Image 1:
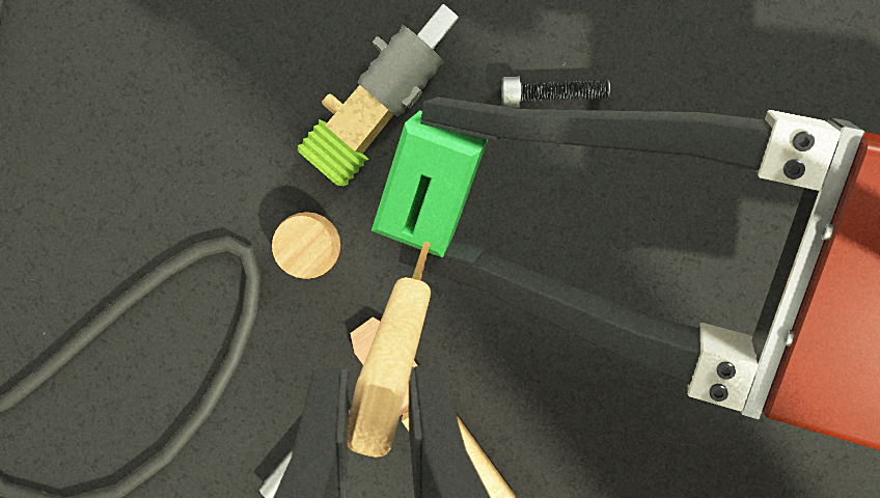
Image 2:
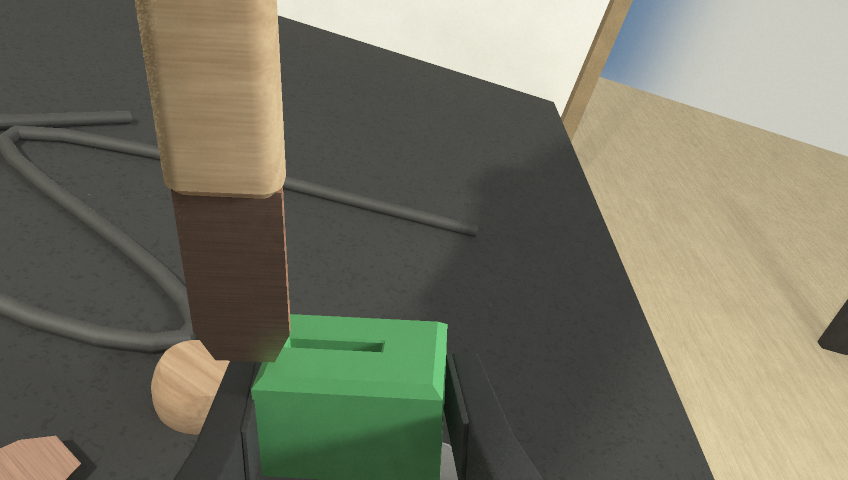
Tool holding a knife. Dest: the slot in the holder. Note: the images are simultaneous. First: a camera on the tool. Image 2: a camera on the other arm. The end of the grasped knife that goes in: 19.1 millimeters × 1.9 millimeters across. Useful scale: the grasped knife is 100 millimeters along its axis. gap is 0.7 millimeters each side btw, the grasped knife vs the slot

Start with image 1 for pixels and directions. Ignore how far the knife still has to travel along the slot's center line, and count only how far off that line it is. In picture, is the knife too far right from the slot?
Yes
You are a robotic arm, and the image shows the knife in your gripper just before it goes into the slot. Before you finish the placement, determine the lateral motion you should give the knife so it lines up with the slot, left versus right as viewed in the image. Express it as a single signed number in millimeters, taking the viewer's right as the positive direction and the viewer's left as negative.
-2 mm
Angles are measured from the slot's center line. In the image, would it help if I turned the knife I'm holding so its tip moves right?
Yes
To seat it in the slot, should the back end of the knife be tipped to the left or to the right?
left
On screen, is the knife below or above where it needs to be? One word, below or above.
below
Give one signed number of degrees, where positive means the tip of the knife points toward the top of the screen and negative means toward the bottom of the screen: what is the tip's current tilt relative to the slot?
-2
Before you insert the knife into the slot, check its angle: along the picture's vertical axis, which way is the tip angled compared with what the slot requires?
Down
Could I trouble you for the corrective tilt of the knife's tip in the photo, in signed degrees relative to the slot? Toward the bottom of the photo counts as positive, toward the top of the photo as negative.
-2°
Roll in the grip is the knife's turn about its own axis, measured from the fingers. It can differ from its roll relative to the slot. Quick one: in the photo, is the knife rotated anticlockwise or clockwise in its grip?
It's rotated clockwise in its grip.
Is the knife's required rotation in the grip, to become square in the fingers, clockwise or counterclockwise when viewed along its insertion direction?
Counterclockwise
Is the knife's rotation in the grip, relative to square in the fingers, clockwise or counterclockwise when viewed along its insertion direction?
Clockwise
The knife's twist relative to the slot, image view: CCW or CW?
CCW
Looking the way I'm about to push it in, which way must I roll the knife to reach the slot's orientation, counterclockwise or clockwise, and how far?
Clockwise, 5°.
